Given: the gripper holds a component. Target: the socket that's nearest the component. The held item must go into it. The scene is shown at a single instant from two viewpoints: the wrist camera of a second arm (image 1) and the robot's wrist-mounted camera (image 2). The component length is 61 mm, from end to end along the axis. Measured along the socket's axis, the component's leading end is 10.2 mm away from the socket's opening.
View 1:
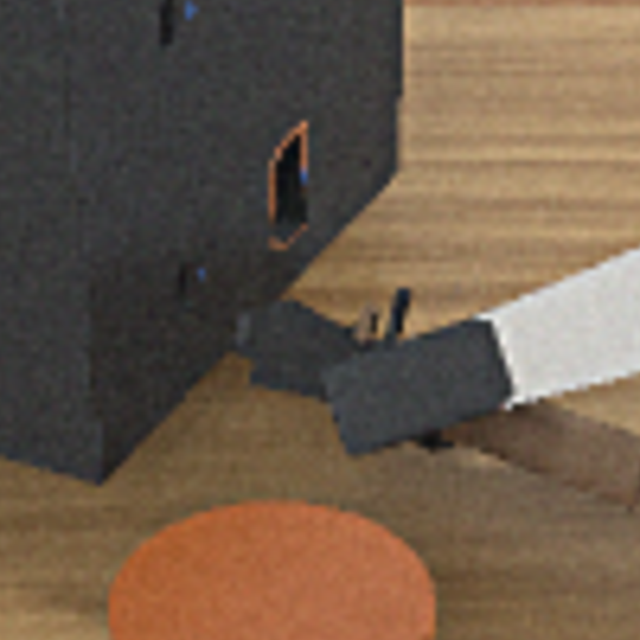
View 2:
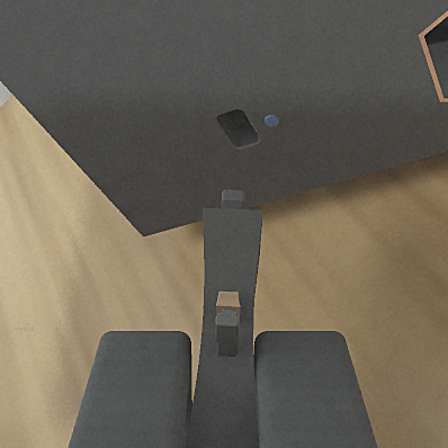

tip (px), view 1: (240, 331)
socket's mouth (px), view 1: (183, 290)
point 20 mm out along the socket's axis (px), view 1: (310, 320)
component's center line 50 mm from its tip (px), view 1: (566, 446)
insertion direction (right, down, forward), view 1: [-0.90, -0.25, 0.34]
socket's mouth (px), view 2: (238, 130)
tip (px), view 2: (233, 202)
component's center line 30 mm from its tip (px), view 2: (223, 434)
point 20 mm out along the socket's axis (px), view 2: (242, 247)
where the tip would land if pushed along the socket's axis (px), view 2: (232, 146)
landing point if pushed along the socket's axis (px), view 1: (176, 315)
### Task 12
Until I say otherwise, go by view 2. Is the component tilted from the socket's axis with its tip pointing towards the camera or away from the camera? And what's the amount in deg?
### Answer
towards, 5°
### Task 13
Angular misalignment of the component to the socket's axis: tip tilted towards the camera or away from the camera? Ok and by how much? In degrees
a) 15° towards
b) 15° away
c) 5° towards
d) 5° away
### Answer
c
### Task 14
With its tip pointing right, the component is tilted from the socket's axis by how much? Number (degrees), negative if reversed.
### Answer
3
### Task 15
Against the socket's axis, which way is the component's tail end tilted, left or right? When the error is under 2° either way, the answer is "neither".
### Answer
left
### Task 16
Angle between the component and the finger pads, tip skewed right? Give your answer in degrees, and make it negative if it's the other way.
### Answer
3
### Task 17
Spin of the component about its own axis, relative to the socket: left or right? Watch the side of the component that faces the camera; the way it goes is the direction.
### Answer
right
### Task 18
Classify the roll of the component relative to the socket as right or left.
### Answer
right
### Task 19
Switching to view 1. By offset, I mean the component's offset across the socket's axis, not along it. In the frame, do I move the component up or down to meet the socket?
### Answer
up
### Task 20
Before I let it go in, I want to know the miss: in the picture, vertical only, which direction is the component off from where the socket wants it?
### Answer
Down
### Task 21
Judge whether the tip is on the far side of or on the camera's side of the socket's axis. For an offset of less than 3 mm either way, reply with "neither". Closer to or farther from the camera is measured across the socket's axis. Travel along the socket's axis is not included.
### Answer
neither
